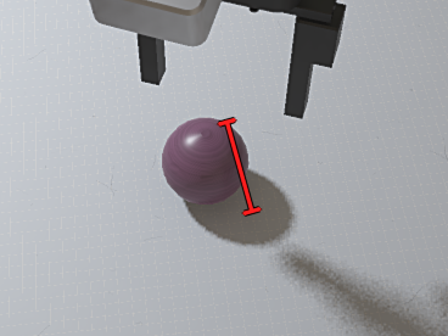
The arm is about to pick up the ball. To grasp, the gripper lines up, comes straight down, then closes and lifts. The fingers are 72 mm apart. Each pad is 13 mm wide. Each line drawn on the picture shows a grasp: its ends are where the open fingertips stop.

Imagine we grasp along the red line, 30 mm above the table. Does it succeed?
No
